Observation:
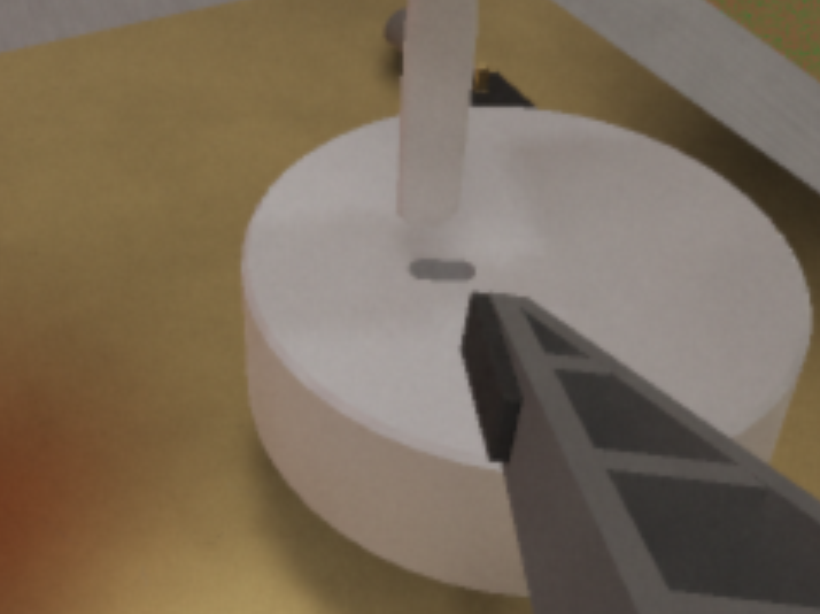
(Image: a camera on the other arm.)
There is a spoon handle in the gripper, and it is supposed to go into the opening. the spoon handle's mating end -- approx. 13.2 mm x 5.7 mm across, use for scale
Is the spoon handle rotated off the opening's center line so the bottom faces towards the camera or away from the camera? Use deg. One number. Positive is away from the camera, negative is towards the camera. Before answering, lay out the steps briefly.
Bottom at (426, 222)
50 mm back along its center line: (441, 15)
If it were straight, that would be at (440, 5)
The difference has a component of 9.3 px towards the camera
At about 2.62 px/mm, that's 9.3 / 2.62 = 3.5 mm
Its upper end leans asin(3.5 / 50) = 4° that way, so its bottom points away from the camera
=> 4
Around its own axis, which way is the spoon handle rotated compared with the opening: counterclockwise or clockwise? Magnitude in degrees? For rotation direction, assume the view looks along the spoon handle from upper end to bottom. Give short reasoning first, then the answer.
Across its bottom, its midline runs from (408, 224) to (445, 219)
Matched to the opening, that would run from (407, 221) to (445, 222)
So it's rolled about 13° counterclockwise
=> Counterclockwise, 13 degrees
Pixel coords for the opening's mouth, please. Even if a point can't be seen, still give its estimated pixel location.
(442, 270)
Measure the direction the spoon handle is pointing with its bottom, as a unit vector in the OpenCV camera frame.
[0.04, 0.78, 0.63]
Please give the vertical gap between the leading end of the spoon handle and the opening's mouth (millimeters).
12.3 mm
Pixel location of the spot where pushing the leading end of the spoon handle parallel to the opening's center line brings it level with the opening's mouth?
(423, 267)
